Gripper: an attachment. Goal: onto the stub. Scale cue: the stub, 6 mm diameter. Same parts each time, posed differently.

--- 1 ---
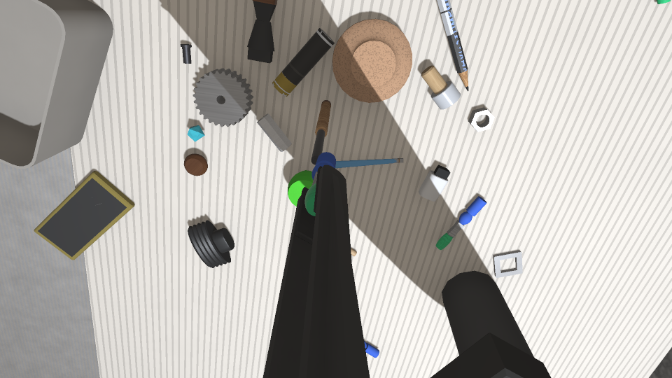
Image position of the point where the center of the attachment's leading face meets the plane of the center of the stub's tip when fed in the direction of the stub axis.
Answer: (326, 159)
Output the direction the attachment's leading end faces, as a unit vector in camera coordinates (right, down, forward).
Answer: [0.04, -0.33, 0.94]

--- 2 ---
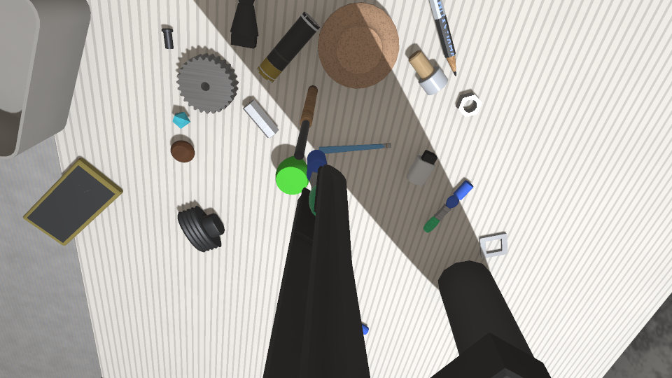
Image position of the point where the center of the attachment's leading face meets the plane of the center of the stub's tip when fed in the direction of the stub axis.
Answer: (316, 156)
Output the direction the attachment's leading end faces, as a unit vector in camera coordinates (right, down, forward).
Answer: [-0.08, -0.37, 0.93]

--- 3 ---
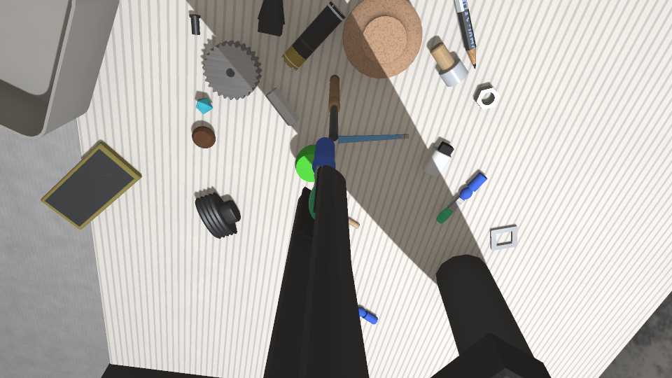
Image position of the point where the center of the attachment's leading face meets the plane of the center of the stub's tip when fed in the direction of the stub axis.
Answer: (325, 136)
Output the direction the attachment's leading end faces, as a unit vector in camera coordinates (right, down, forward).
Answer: [0.00, -0.49, 0.87]
